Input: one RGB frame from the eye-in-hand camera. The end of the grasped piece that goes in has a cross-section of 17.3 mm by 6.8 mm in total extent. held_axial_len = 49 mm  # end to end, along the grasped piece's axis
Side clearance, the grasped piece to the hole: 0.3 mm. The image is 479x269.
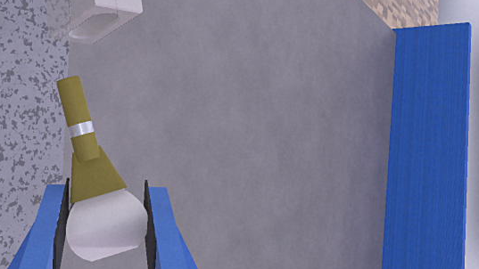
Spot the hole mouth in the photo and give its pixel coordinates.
(94, 26)
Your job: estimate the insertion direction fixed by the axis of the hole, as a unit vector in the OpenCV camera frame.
[-0.11, -0.95, 0.29]
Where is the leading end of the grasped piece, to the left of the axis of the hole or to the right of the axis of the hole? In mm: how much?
8.6 mm left
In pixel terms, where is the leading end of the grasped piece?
(67, 81)
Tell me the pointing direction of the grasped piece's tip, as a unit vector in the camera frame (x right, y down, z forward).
[-0.27, -0.96, 0.12]
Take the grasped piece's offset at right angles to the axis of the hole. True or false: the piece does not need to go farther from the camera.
True
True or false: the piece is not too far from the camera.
False
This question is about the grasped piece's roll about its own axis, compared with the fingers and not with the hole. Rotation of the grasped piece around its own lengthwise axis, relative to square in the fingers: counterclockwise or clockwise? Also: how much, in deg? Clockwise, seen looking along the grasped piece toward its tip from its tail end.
3° clockwise
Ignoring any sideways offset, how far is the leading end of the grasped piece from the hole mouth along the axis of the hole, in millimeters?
11.5 mm
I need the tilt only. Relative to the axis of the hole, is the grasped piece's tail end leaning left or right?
right
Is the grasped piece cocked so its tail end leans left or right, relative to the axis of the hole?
right
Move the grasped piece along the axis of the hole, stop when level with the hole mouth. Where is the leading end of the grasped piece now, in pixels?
(65, 44)
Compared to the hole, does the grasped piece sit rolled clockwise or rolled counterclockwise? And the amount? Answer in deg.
31° counterclockwise
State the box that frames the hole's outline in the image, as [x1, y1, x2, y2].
[71, 14, 117, 38]
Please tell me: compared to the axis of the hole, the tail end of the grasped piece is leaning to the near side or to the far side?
far side
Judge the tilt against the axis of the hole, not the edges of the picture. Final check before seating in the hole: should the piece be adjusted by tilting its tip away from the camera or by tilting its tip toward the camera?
It should be adjusted by tilting its tip 9° away from the camera.
